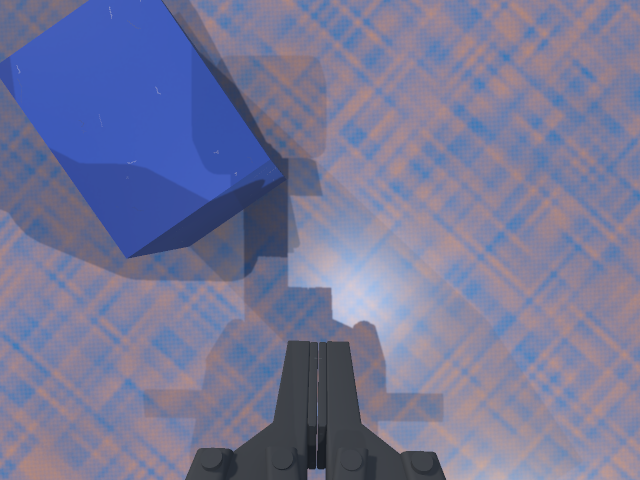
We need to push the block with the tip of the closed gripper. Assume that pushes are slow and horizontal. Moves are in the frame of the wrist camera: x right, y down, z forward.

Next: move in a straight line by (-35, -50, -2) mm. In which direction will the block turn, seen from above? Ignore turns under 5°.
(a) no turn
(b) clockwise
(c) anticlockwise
a

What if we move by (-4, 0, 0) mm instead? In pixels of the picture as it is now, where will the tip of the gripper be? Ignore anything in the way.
(305, 365)

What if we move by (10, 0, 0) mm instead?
(353, 365)
